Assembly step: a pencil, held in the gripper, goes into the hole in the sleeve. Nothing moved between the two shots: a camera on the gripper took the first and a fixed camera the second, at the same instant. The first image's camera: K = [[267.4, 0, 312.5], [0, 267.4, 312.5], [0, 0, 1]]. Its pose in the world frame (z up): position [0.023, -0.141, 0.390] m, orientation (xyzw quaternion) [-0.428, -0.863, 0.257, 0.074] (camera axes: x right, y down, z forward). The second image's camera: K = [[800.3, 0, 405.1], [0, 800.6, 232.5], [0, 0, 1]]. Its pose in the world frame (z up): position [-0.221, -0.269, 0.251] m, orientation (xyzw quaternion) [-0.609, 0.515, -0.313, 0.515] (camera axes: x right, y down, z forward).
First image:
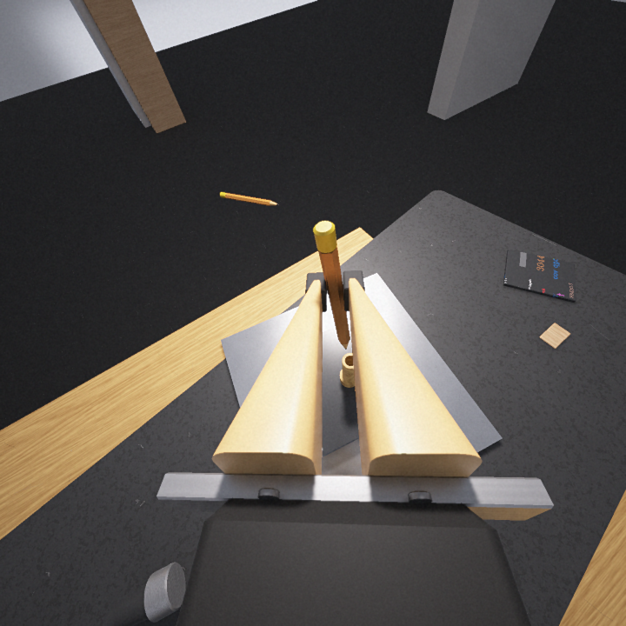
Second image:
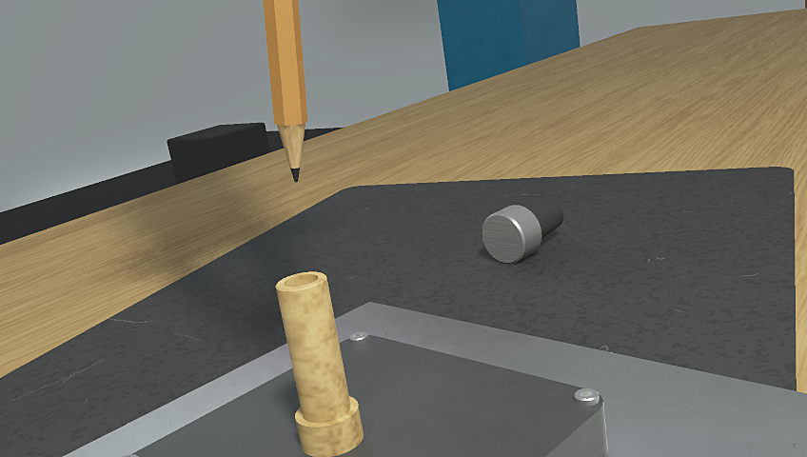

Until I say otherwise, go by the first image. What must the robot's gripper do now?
Swing the pencil's upper end 5.5 degrees right and 2.7 degrees closer to the camera, pivoting on its bottom. Move the pencil 4 mm right and 1 mm farther from the camera. Then push it straight in.
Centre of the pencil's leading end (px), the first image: (346, 349)
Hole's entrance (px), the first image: (350, 360)
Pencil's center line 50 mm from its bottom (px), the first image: (338, 309)
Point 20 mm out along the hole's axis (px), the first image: (351, 351)
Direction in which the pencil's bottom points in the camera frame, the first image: [0.18, 0.55, 0.82]
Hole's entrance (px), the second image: (301, 280)
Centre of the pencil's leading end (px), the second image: (296, 181)
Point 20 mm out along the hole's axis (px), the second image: (286, 206)
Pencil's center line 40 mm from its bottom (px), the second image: (282, 18)
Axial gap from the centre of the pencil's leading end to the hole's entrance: 25 mm
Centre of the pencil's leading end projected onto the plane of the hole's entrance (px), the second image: (314, 275)
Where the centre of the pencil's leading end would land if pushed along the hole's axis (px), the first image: (345, 361)
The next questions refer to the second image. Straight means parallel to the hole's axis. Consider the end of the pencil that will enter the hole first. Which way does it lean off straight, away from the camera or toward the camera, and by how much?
Away from the camera, 2.1°
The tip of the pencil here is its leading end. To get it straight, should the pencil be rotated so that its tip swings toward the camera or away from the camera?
Toward the camera
